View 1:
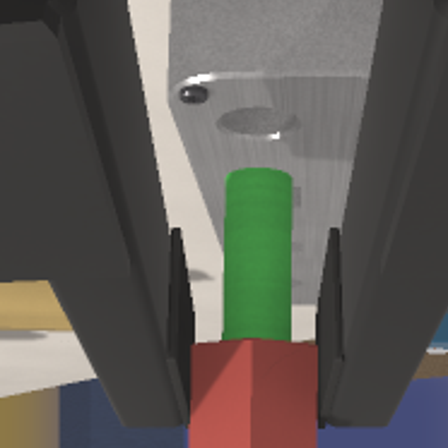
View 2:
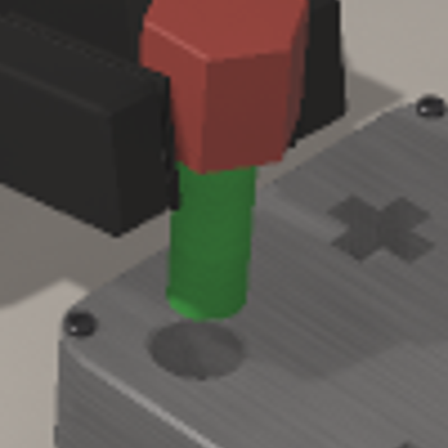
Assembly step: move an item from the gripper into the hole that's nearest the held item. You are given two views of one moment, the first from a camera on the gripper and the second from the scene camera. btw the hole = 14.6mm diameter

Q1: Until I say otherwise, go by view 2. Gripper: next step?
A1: It's lined up and straight, so guide it straight in.
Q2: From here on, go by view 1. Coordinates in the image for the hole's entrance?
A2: (258, 124)
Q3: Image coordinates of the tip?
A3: (258, 178)
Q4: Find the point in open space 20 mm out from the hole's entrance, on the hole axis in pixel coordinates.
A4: (259, 222)
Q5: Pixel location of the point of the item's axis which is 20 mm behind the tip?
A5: (257, 280)
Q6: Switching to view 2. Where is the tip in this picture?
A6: (206, 295)
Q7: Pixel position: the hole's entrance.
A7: (197, 345)
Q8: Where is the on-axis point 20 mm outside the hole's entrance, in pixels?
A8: (206, 245)
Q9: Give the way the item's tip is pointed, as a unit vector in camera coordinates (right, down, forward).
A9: [-0.03, 0.75, 0.66]
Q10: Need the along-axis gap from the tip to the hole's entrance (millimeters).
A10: 11
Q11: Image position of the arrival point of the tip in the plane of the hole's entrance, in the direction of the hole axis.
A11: (202, 349)
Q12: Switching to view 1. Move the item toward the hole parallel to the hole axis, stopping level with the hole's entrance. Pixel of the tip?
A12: (258, 126)
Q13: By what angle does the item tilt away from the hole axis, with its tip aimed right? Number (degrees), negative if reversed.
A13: +1
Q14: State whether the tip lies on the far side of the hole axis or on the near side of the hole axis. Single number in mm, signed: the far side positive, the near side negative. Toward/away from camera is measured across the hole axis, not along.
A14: +1
